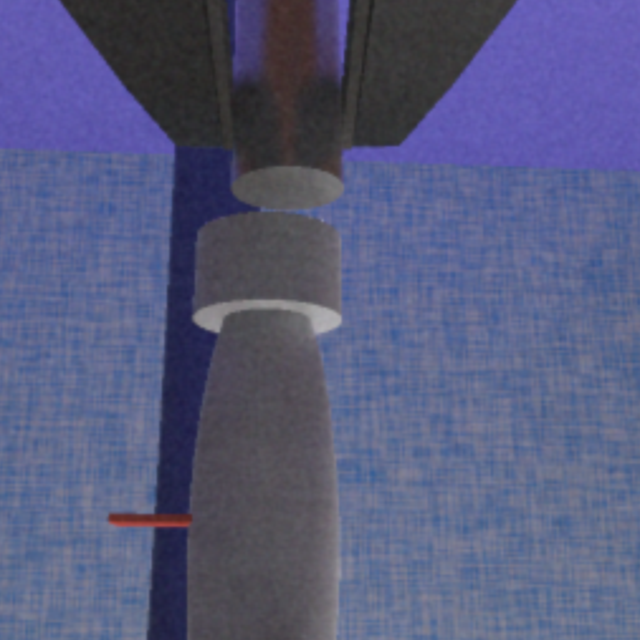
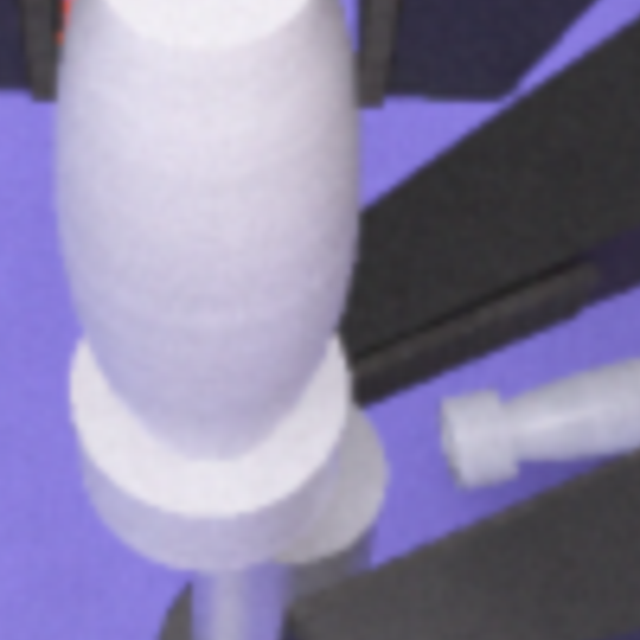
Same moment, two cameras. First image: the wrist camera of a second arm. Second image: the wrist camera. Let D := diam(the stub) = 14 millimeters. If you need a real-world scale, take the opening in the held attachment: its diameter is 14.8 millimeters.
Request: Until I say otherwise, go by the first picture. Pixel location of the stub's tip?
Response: [287, 189]
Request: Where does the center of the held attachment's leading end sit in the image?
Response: [269, 236]
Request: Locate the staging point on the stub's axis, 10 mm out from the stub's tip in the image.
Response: [287, 265]
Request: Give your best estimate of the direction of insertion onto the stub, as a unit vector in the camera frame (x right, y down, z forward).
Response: [0.00, -0.93, 0.38]
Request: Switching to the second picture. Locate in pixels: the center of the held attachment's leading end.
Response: [209, 448]
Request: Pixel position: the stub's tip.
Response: [288, 469]
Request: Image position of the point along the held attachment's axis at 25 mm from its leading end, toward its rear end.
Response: [208, 293]
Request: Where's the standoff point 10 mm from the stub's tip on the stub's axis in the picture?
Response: [293, 416]
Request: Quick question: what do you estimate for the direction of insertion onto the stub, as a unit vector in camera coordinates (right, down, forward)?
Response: [0.02, 0.47, 0.88]
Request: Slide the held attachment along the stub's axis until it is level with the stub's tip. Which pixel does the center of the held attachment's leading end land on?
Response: [209, 471]
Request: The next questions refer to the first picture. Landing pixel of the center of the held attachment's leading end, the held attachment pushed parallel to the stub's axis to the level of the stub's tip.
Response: [269, 204]
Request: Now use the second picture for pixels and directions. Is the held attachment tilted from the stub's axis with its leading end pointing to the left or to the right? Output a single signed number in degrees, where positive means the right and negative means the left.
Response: +1
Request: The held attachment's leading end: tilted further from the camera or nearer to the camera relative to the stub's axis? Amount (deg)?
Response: 0°
